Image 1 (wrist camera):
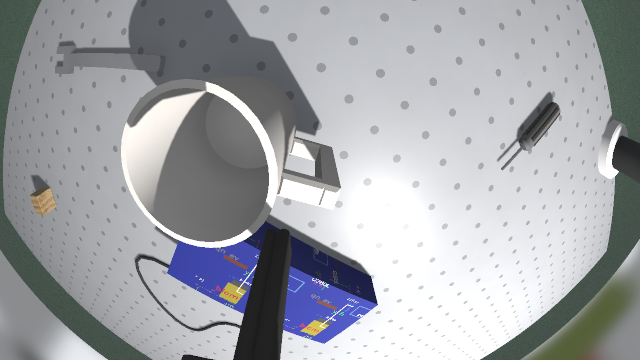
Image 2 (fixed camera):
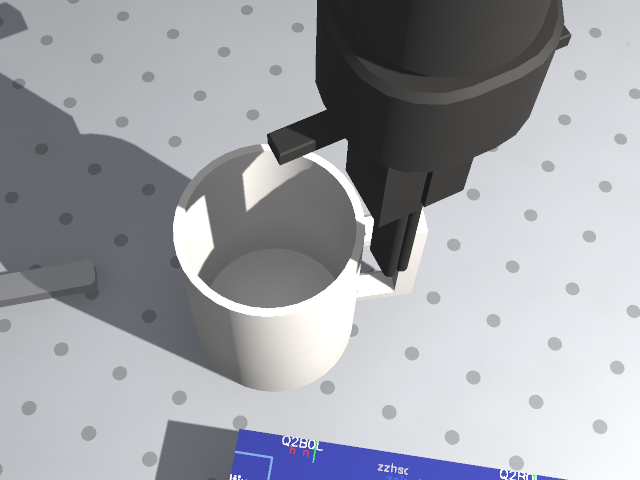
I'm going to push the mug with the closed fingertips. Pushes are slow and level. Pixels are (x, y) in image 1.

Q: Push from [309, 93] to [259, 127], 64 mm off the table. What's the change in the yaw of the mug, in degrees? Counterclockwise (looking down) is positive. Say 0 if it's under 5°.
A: 0
